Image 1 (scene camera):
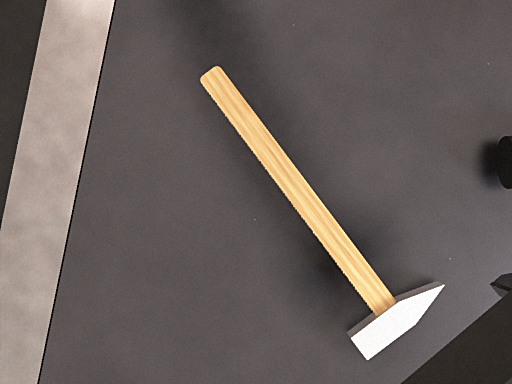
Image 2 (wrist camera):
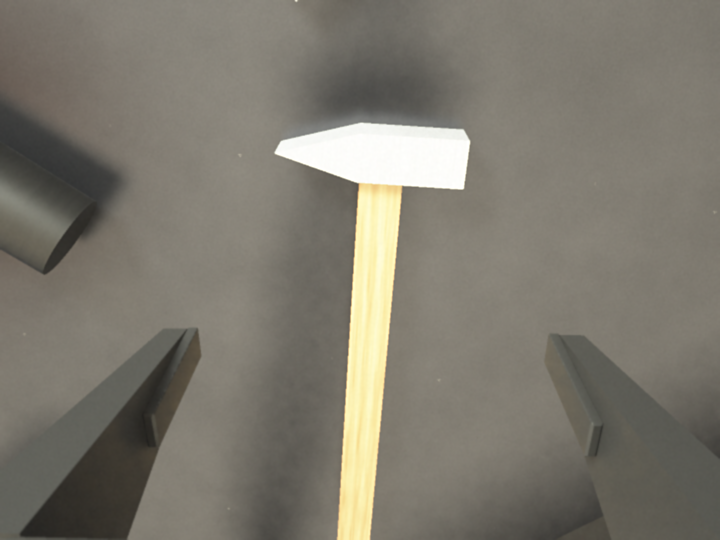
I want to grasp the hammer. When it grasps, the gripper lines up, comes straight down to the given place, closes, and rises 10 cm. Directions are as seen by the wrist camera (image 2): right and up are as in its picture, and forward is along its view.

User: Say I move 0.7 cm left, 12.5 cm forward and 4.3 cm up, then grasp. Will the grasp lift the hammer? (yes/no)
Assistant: yes

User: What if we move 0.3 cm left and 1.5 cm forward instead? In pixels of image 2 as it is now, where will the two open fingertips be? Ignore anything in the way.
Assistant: [203, 335] and [517, 340]

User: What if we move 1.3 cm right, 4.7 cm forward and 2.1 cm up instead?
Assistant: [278, 260] and [542, 264]

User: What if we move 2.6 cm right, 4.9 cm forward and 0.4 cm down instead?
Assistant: [317, 337] and [580, 341]

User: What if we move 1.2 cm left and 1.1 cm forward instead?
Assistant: [165, 336] and [486, 342]

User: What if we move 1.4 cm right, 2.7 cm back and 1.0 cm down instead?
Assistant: [235, 406] and [656, 414]

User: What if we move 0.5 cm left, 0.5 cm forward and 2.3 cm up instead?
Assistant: [186, 250] and [521, 255]

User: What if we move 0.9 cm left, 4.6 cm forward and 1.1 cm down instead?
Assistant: [208, 359] and [473, 364]
